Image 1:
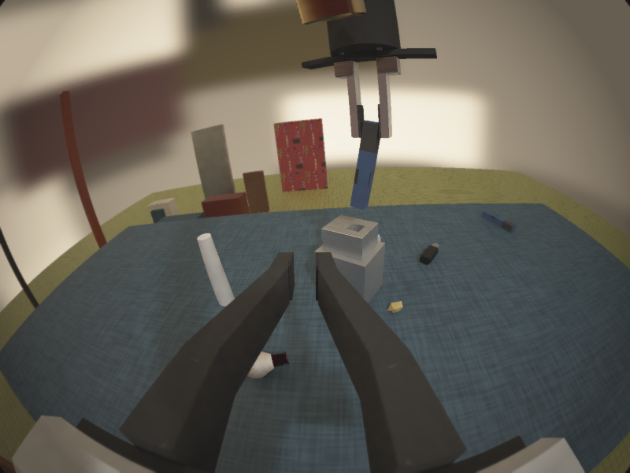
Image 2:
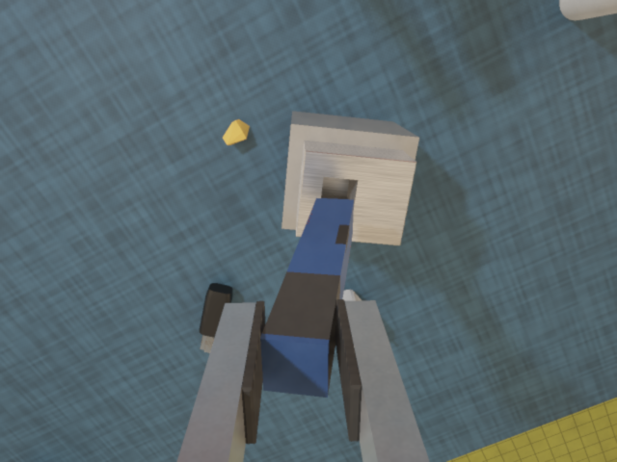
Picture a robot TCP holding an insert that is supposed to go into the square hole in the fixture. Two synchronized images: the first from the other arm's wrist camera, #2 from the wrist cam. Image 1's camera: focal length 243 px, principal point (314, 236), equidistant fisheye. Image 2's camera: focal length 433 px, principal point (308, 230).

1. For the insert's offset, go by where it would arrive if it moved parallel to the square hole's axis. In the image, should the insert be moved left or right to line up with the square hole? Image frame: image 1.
Left

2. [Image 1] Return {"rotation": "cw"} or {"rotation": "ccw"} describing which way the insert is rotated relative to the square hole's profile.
{"rotation": "ccw"}

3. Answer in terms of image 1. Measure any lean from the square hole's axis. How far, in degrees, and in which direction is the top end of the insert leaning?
11° to the right
